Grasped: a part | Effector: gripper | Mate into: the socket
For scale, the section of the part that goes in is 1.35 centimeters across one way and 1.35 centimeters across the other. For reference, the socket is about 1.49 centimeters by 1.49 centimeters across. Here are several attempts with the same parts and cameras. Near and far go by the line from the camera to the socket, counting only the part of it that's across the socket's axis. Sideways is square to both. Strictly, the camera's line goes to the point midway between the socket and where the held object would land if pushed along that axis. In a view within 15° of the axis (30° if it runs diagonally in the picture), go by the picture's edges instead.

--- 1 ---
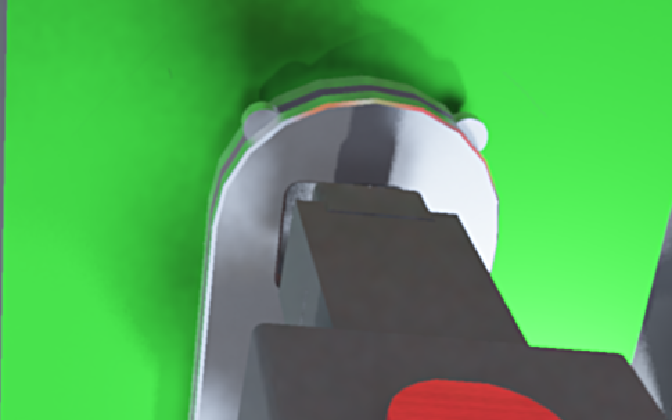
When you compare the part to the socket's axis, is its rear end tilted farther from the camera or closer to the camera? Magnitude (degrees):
0 deg
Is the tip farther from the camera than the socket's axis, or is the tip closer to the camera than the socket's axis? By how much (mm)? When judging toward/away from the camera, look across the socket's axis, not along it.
2.3 mm closer
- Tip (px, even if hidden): [358, 233]
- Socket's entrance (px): [340, 239]
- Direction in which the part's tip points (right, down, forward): [0.00, -0.45, 0.89]

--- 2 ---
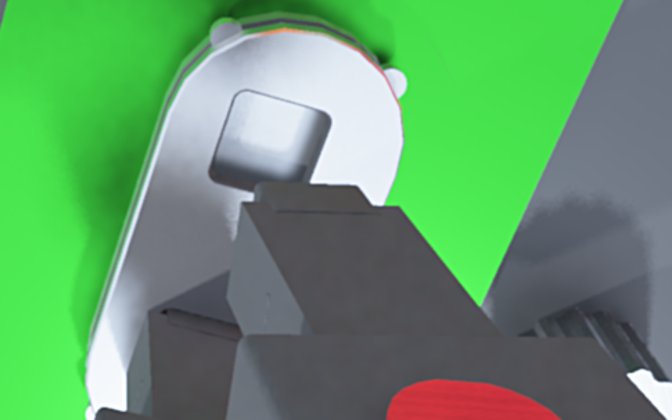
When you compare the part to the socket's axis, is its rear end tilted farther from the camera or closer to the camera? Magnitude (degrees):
3 deg farther
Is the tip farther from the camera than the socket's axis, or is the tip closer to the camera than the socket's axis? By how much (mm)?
4.9 mm closer
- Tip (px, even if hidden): [299, 230]
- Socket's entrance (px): [269, 147]
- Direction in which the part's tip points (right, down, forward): [-0.14, -0.46, 0.88]

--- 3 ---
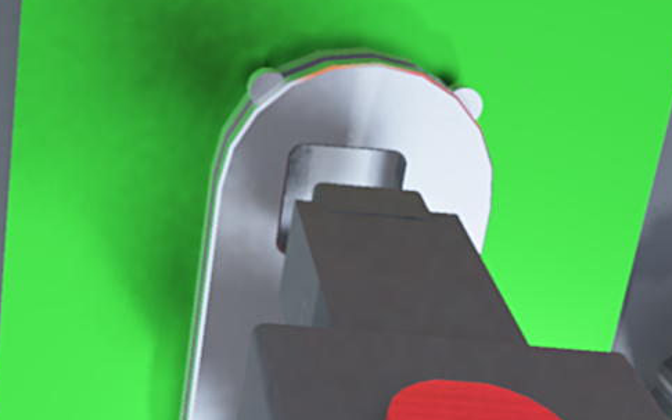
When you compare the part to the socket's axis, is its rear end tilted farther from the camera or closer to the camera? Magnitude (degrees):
3 deg farther
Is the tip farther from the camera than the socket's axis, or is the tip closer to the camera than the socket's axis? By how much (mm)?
0.0 mm
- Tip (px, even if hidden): [358, 233]
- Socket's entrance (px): [340, 203]
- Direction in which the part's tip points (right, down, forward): [0.00, -0.45, 0.89]

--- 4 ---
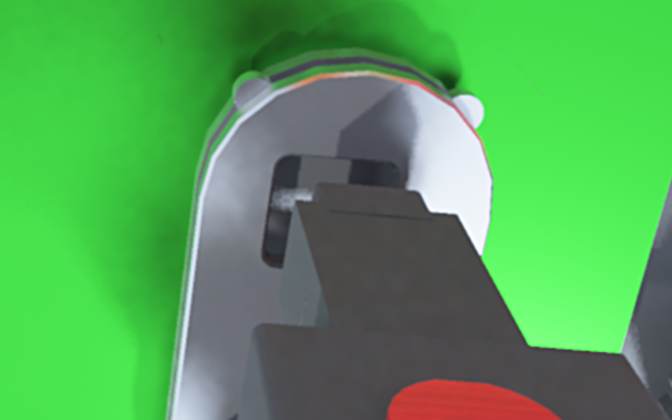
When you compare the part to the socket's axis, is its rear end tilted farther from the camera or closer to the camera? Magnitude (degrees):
0 deg
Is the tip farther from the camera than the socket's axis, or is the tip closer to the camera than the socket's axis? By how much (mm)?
2.7 mm farther
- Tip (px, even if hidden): [358, 233]
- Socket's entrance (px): [329, 215]
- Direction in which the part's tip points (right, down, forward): [0.00, -0.45, 0.89]

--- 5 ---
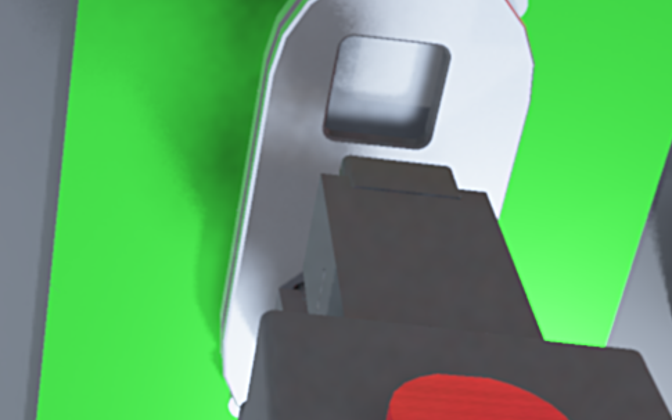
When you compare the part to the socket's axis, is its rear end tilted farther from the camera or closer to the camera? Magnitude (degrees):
1 deg farther
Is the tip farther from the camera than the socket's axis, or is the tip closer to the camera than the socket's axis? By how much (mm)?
2.5 mm farther
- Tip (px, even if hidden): [387, 206]
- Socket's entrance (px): [386, 93]
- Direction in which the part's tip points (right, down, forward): [0.06, -0.51, 0.86]
